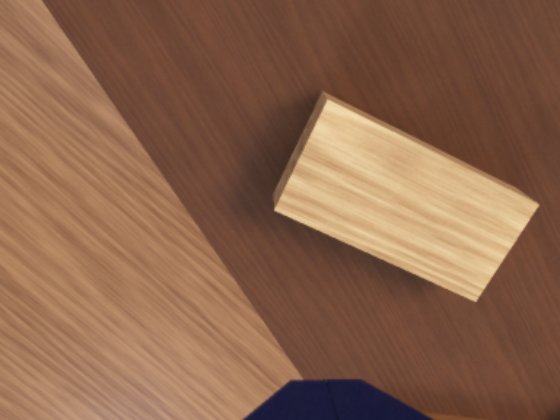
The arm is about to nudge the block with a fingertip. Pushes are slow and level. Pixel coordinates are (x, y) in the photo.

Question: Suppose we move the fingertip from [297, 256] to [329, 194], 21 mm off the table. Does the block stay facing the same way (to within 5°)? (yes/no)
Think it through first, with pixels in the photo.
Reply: In the photo, it goes mostly up.
The center of mass is at [400, 198]. Projected to the push's height, it's at [403, 203].
The push's line passes left of the center of mass.
Pushing up, left of the center of mass, turns it clockwise.
Answer: no
